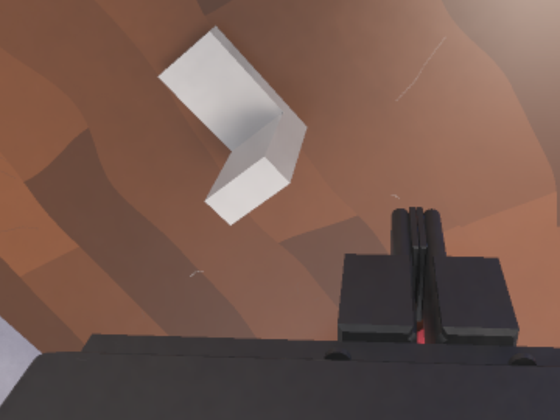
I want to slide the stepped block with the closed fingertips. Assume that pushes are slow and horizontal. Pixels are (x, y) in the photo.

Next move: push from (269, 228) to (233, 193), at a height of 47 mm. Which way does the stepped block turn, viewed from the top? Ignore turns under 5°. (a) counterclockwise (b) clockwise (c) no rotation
b
